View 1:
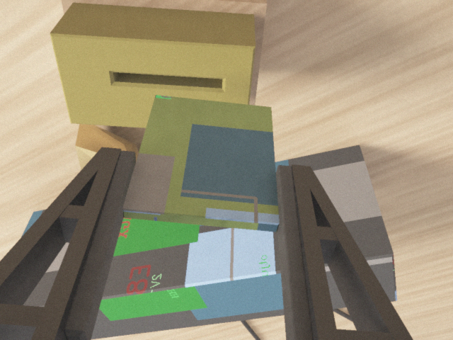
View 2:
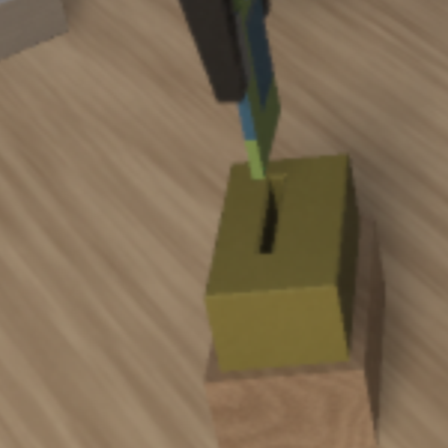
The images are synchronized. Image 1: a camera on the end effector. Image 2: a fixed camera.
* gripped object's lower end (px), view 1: (213, 104)
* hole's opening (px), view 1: (167, 81)
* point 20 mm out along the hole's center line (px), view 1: (153, 137)
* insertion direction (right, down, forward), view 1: [0.03, -0.67, 0.74]
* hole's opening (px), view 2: (271, 212)
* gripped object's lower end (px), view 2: (267, 144)
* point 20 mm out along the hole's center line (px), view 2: (253, 121)
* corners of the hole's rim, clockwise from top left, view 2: (270, 177), (283, 176), (271, 250), (258, 252)
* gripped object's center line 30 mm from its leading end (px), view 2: (240, 3)
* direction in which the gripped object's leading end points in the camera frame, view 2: [0.06, 0.82, 0.57]
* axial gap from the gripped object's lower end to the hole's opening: 8 mm
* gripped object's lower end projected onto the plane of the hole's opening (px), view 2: (274, 181)
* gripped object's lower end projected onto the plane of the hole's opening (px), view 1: (215, 83)
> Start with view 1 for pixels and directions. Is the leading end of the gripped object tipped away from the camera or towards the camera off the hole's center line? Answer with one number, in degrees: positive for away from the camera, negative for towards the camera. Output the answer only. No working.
0
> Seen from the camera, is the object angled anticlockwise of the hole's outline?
No
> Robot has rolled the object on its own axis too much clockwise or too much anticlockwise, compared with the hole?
clockwise
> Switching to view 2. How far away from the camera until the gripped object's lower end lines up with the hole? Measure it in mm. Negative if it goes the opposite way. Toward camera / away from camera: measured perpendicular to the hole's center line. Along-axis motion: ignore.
-10
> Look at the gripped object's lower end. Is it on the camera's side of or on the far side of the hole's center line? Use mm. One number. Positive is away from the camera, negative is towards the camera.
10
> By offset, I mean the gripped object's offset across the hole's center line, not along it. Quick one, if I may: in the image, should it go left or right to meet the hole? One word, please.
left
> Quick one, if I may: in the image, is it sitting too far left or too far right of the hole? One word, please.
right
